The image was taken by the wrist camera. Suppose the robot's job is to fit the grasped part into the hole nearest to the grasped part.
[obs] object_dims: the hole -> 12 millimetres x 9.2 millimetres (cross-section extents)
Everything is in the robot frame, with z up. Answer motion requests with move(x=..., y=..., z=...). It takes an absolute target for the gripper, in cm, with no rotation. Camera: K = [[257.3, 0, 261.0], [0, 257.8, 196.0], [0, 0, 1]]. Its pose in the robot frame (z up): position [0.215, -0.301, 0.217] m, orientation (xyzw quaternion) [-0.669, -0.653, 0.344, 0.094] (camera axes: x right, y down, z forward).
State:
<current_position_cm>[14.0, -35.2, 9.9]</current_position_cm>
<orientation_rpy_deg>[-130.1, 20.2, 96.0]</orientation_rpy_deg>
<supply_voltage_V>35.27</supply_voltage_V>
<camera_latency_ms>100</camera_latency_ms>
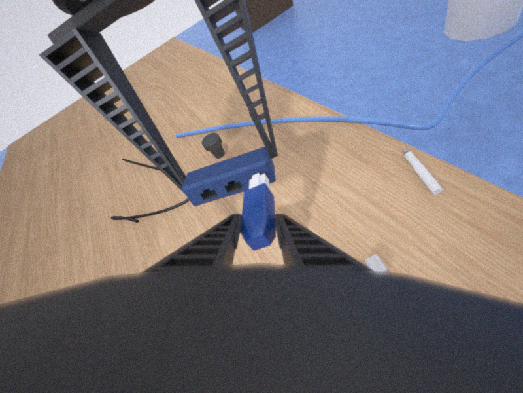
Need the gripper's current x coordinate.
14.0
